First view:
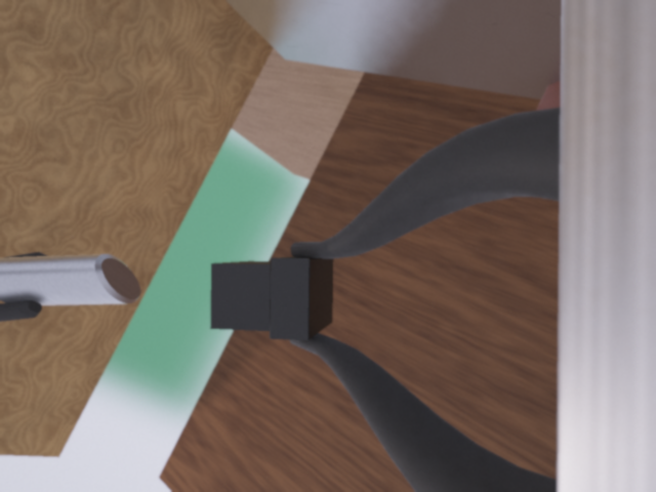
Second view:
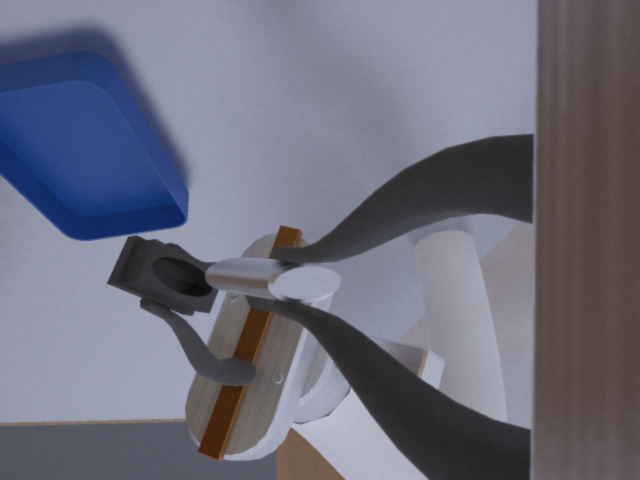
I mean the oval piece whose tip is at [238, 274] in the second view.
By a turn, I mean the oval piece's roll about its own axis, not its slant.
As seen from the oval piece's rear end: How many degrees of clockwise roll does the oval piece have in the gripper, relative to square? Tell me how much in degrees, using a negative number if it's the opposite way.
0.0
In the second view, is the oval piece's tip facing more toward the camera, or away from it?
away
